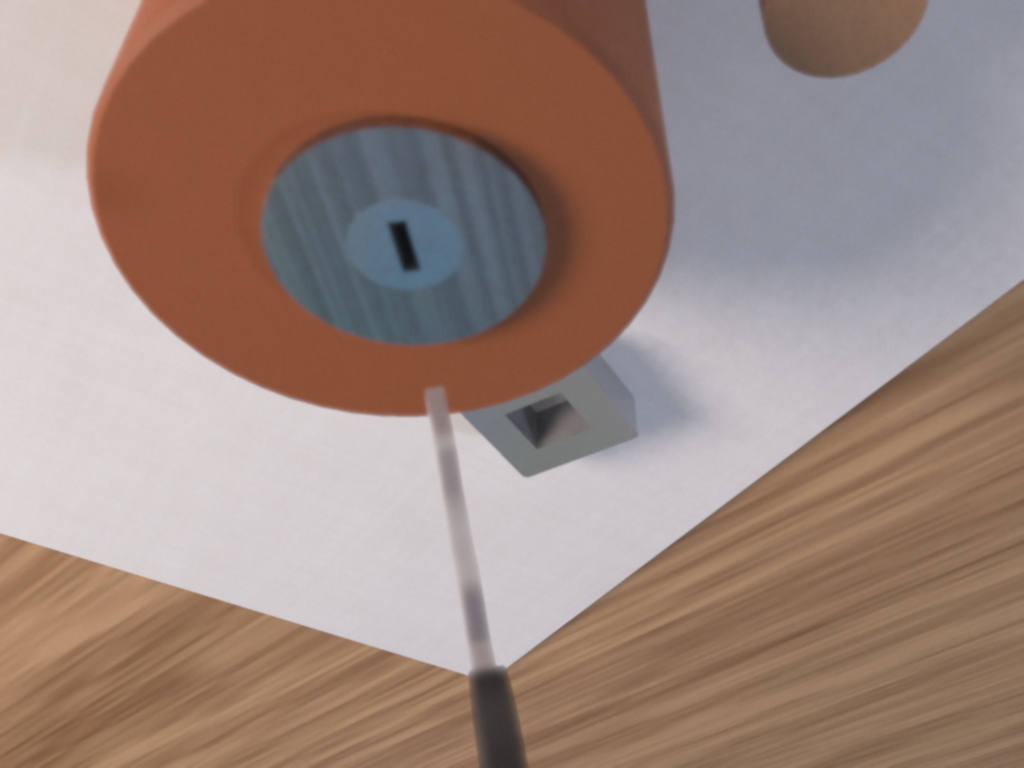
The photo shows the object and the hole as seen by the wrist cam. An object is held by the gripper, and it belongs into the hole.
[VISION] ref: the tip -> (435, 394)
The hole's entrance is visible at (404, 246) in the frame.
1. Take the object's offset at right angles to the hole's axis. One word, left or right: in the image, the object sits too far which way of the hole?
right
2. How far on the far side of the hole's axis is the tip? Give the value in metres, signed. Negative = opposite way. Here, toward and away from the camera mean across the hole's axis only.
+0.001
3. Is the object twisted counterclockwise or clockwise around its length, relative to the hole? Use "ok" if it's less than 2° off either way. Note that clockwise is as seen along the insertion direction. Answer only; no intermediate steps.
clockwise
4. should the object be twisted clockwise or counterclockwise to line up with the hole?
counterclockwise
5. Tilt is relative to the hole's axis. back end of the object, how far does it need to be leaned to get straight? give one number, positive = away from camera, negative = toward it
-5°
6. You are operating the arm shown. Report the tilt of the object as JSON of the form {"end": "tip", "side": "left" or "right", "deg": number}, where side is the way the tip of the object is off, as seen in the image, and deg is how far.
{"end": "tip", "side": "left", "deg": 11}
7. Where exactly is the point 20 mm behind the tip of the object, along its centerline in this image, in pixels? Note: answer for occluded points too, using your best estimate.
(466, 571)
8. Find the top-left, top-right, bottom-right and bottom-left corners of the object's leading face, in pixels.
(425, 389), (443, 386), (444, 398), (426, 401)
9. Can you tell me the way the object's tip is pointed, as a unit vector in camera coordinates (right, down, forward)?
[-0.18, -0.80, 0.57]
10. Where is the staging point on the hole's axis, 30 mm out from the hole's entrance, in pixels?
(382, 455)
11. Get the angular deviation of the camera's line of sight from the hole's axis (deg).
41
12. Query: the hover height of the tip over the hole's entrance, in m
0.021
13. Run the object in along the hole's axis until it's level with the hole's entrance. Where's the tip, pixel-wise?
(444, 254)
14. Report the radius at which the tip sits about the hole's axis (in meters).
0.005
